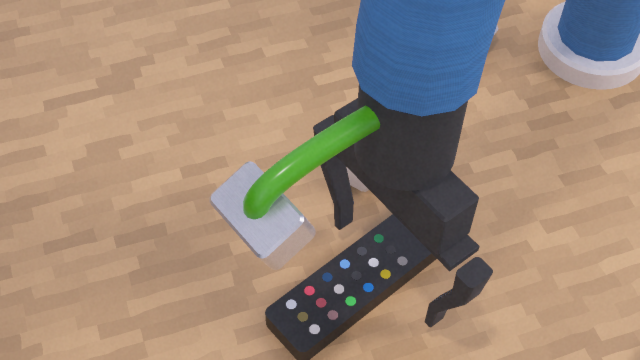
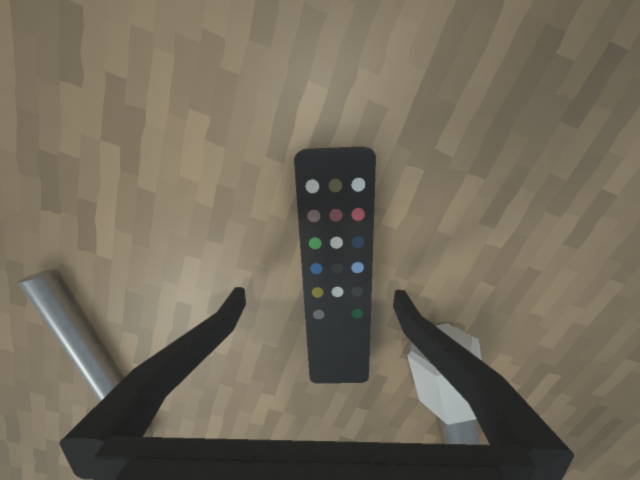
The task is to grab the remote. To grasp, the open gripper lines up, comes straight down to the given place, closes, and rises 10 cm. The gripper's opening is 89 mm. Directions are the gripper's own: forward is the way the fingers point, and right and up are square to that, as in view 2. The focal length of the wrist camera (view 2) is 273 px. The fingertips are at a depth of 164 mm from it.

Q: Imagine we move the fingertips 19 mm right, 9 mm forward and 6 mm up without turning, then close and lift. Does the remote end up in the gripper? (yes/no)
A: yes

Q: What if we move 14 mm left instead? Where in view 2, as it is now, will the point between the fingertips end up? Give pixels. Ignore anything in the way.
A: [296, 297]

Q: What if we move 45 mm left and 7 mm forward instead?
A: [248, 290]
